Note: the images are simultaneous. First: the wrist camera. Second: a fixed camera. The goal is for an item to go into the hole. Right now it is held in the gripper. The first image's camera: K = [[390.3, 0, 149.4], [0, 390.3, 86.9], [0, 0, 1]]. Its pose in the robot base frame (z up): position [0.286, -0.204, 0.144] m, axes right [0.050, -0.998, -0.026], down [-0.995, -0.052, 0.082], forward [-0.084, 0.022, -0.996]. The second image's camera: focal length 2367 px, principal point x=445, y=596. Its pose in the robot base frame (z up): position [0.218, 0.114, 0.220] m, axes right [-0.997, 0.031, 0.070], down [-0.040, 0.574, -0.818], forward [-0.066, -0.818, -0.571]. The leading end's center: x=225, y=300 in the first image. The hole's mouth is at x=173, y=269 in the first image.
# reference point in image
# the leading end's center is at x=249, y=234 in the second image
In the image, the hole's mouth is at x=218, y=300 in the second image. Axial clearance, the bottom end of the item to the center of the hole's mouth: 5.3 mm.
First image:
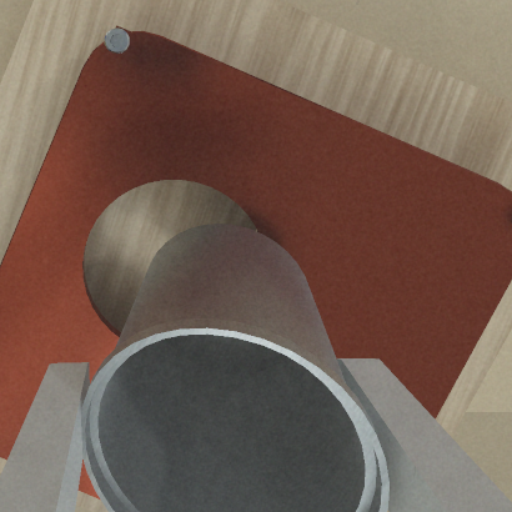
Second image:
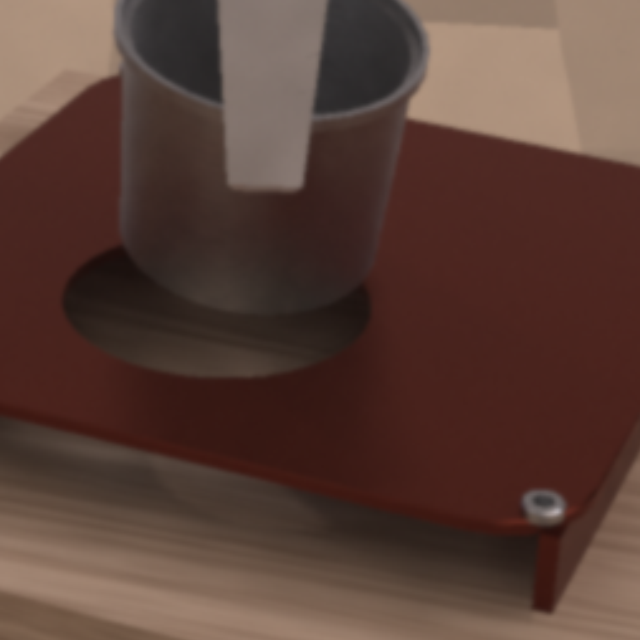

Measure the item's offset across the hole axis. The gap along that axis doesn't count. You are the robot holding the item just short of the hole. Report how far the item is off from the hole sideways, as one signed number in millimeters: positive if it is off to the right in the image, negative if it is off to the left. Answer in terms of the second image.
+4.6 mm
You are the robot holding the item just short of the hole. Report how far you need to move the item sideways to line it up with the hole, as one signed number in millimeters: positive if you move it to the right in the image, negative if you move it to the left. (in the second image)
-4.6 mm
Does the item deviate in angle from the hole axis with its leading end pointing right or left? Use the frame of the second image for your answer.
left
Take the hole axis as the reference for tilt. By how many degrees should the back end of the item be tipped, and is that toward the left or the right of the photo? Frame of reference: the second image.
4°, toward the left.
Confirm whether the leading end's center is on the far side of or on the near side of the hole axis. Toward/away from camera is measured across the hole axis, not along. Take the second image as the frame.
far side
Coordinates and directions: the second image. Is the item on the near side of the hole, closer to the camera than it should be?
No
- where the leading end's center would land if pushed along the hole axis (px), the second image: x=248, y=264
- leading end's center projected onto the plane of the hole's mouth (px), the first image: x=221, y=288
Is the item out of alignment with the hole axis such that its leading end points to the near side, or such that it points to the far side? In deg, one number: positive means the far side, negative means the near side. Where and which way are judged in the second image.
10
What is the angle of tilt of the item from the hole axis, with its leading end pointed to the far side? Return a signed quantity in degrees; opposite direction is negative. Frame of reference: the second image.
10
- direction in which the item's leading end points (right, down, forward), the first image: [0.20, -0.15, 0.97]
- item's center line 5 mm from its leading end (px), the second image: x=252, y=207
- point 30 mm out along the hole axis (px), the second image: x=221, y=118
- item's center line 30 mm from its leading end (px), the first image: x=223, y=420
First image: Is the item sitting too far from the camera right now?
Yes
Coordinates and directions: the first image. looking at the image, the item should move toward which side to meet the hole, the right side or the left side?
the left side
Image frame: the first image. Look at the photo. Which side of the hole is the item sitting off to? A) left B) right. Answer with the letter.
B
